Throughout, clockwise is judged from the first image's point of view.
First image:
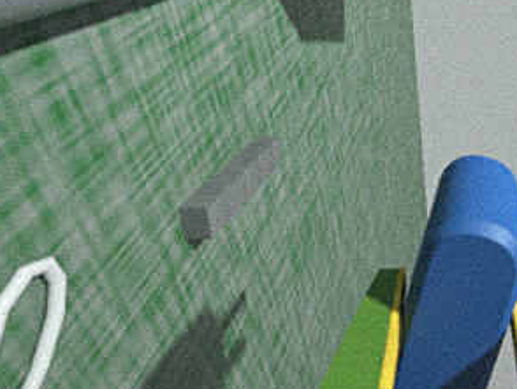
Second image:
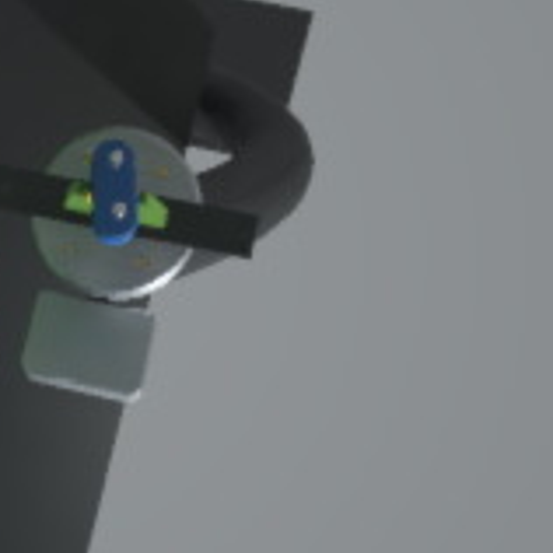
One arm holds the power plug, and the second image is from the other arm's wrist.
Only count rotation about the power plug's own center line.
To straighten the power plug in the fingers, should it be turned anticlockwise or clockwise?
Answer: anticlockwise
